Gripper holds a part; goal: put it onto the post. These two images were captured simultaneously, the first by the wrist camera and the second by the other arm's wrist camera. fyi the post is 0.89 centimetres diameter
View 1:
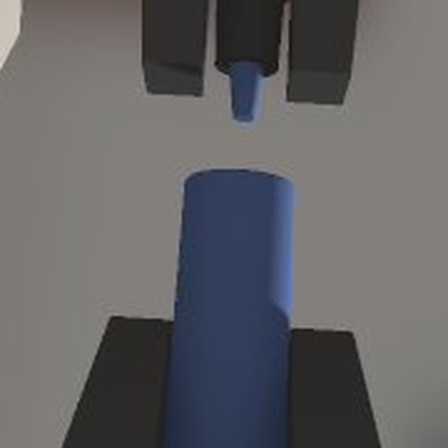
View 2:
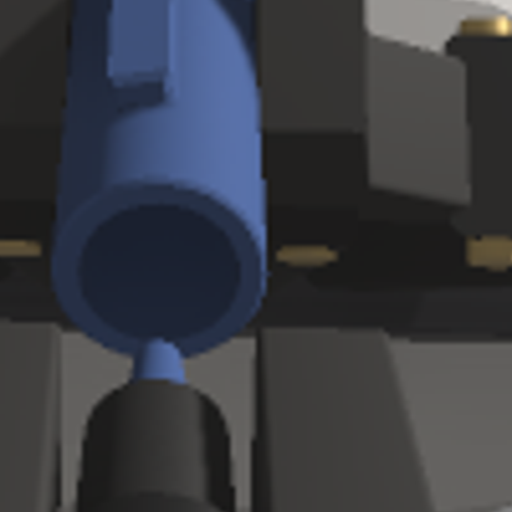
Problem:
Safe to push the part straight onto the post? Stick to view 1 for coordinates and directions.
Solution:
Yes. It's lined up and straight, so push it straight on.

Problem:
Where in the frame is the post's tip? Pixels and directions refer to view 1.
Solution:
(243, 118)

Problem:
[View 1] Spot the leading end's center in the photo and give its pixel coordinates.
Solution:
(239, 183)

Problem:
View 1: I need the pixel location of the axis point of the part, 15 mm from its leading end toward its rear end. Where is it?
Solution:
(232, 315)

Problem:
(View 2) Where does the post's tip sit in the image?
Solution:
(157, 360)

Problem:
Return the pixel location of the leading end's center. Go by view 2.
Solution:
(159, 273)

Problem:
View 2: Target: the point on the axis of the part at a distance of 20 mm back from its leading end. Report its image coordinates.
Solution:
(162, 91)

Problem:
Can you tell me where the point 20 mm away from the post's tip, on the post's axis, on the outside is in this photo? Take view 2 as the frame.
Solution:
(161, 158)

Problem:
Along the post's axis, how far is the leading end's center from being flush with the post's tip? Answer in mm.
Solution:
8.0 mm

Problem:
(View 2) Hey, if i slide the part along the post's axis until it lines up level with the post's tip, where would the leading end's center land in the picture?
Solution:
(157, 360)

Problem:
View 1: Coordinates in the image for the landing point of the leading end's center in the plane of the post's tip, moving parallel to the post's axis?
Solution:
(243, 118)
